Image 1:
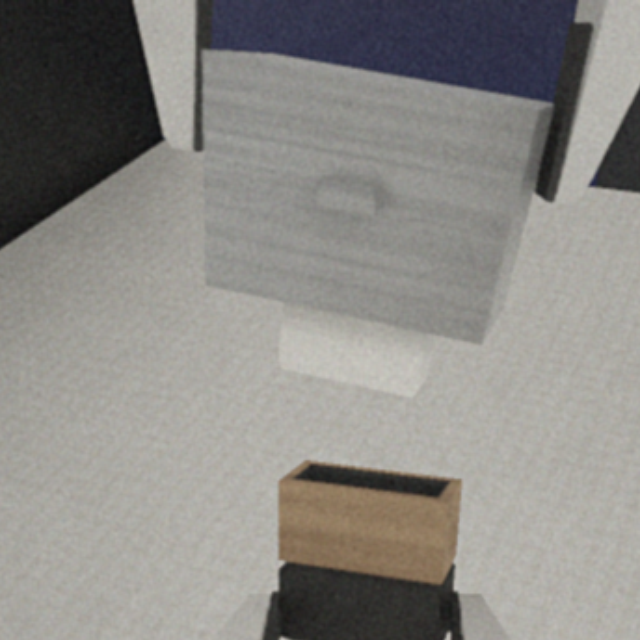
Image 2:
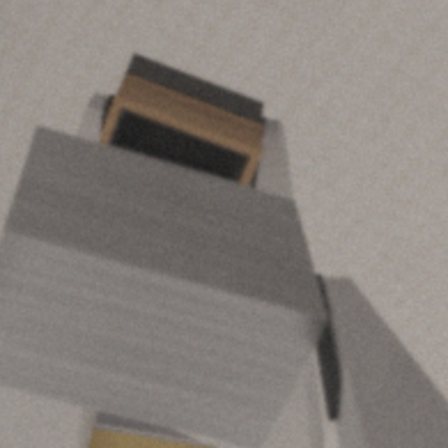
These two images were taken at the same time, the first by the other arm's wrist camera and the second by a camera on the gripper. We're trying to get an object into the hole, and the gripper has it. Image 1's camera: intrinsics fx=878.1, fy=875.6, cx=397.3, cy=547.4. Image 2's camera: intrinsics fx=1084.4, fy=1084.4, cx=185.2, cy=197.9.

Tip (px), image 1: [352, 376]
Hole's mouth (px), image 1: [372, 480]
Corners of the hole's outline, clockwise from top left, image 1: [297, 478], [314, 465], [445, 481], [435, 496]
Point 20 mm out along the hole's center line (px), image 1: [378, 326]
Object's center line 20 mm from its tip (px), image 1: [373, 212]
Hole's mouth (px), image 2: [176, 155]
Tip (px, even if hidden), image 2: [146, 182]
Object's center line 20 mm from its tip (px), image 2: [143, 270]
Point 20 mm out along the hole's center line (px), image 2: [164, 211]
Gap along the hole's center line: 13.4 mm
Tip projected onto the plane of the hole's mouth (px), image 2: [156, 146]
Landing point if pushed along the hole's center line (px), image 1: [349, 476]
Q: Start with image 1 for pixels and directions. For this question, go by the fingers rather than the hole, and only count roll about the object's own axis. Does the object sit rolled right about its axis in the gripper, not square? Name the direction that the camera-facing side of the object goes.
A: No
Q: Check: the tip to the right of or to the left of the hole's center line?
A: Left
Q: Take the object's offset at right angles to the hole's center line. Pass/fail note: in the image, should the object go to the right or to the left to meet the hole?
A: To the right
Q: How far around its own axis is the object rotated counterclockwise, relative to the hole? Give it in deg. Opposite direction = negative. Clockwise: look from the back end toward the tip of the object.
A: 1
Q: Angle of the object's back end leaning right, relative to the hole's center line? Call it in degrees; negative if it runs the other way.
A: 5
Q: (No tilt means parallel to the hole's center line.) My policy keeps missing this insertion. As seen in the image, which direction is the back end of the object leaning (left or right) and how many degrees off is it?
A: Right, 5 degrees
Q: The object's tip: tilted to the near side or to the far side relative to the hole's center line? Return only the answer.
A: Far side
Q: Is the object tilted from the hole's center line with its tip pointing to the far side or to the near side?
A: Far side
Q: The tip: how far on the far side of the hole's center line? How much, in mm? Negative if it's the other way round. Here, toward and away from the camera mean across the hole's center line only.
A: 1.0
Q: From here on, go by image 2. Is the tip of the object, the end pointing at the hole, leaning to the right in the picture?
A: No
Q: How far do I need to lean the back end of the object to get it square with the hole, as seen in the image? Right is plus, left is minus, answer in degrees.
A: -6°
